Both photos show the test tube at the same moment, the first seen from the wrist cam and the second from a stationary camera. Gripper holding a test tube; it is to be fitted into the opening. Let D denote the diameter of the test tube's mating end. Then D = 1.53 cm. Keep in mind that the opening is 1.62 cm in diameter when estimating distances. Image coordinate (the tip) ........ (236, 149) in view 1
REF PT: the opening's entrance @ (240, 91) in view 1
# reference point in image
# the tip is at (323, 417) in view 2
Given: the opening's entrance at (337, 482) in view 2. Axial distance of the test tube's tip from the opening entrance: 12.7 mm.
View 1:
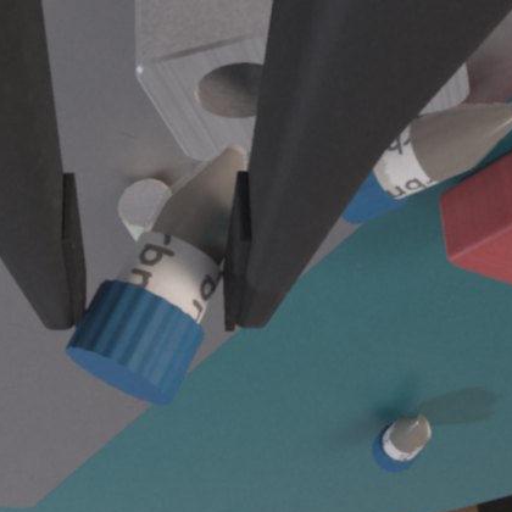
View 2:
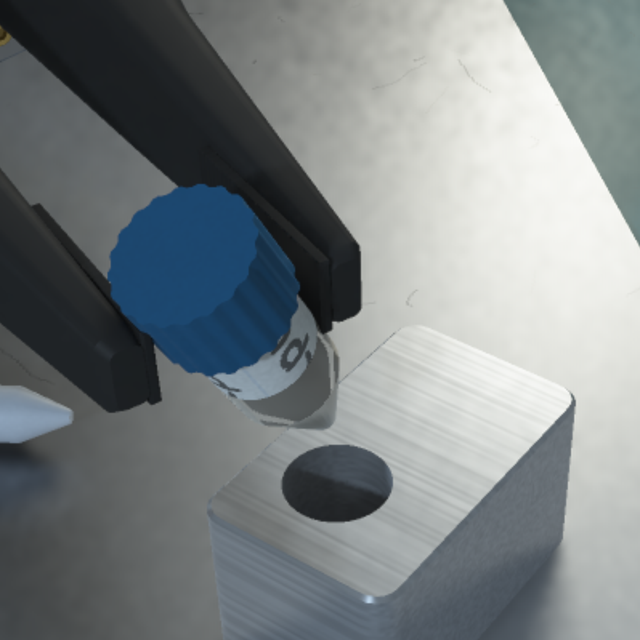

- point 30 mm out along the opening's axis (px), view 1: (248, 241)
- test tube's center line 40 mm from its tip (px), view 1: (130, 351)
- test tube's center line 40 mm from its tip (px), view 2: (199, 274)
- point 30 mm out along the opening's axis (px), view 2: (330, 320)
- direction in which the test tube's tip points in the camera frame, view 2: [0.31, 0.40, 0.87]
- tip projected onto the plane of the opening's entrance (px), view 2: (326, 482)
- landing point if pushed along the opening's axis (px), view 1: (233, 88)
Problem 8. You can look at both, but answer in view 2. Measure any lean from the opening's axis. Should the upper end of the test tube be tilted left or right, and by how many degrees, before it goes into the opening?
Right, 20 degrees
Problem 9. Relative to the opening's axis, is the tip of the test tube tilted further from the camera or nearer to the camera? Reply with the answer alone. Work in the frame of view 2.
further
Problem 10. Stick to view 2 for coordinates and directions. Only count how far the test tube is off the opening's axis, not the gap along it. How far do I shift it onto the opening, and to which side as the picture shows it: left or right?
1.5 mm to the right
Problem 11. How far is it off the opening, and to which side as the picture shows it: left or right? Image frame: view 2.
1.5 mm to the left
